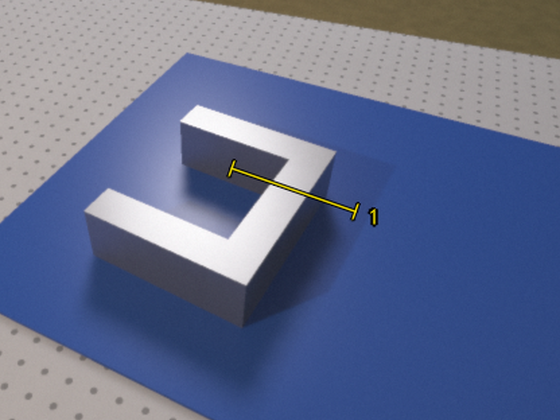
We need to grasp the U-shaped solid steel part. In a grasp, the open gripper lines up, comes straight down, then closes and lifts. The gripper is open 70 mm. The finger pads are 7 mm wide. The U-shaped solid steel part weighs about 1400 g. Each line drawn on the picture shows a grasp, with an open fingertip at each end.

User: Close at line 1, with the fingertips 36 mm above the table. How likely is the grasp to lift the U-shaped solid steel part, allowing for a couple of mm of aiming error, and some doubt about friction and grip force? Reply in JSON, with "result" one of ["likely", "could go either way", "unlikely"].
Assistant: {"result": "unlikely"}
